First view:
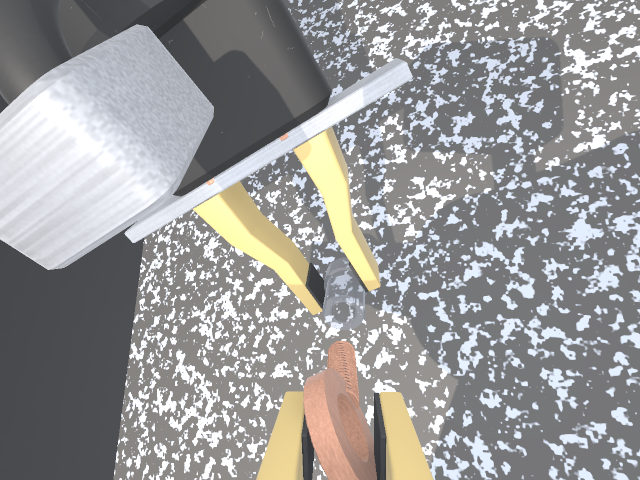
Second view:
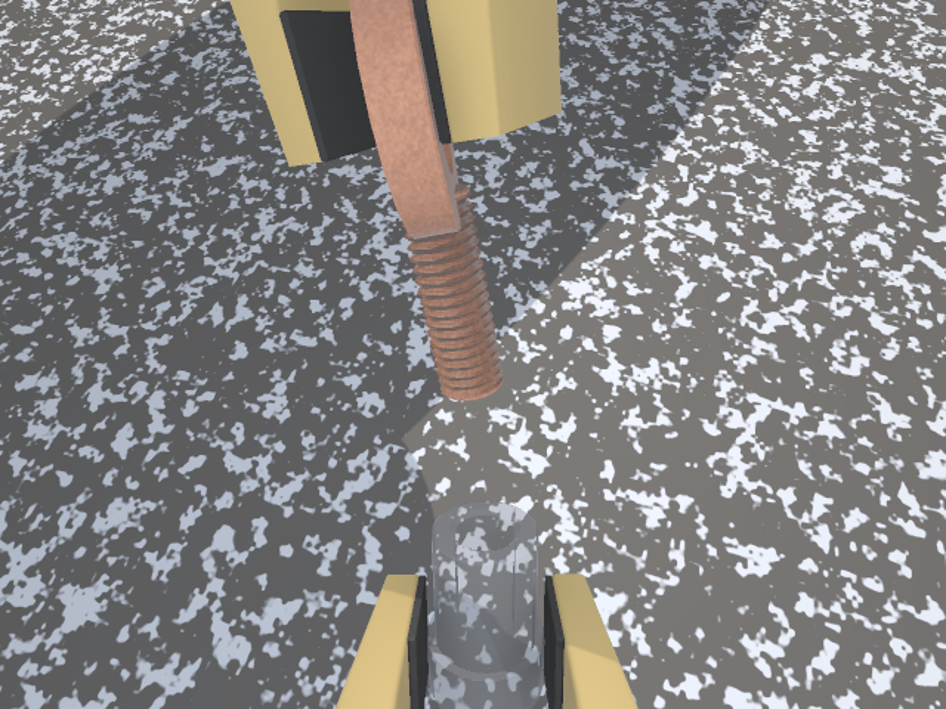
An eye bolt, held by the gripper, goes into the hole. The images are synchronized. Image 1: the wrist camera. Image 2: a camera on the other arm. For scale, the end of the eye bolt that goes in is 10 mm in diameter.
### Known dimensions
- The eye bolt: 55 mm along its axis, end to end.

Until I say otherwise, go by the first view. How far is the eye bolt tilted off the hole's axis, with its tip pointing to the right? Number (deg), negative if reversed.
-3

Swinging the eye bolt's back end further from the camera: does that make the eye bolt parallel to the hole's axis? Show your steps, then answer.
If it were straight, the eye bolt would be seen about 42° from end-on
It's seen about 29° from end-on
Its back end leans 42 - 29 = 13° nearer to the camera, so its tip points further from the camera
Final answer: Yes

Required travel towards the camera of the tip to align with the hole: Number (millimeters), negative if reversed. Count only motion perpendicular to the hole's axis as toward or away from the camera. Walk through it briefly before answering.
The first view: tip at [341, 352], hole at [343, 313]
The second view: tip at [472, 385], hole at [484, 528]
Let g be the gap along the axis, d the offset away from the first view's camera, and s the offset to the right in the first view
s ≈ 0.6 mm
In the first view it looks 13.8 mm out along the axis: 0.59 g + 0.81 d = 13.8
In the second view it looks 21.0 mm out along the axis: 0.82 g + 0.47 d + 0.31 s = 21.0
Solving: g = 26.8 mm, d = -2.5 mm
Final answer: -2.5

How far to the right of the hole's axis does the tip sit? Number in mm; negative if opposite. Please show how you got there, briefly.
Tip at [341, 352], hole at [343, 313]
Gap along the axis ≈ 26.5 mm
Pushed straight in, it lands at [345, 309]
Its miss has a component of 1.4 px to the right
Scale that way ≈ 2.36 px/mm
Offset = 1.4 / 2.36 = 0.6 mm
Final answer: 0.6
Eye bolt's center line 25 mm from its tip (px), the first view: [342, 395]
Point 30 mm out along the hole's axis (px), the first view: [339, 364]
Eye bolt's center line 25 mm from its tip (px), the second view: [439, 225]
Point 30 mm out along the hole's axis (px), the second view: [483, 360]
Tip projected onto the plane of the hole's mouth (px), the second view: [474, 533]
